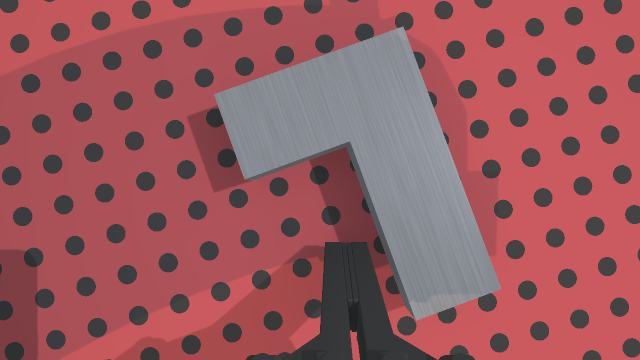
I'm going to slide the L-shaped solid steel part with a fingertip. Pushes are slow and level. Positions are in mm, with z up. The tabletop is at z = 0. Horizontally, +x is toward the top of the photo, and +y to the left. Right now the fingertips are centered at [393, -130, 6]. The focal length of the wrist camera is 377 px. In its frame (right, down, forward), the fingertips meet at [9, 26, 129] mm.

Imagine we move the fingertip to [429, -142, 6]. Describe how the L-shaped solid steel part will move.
It slides, and turns counterclockwise by about 25° (seen from above).
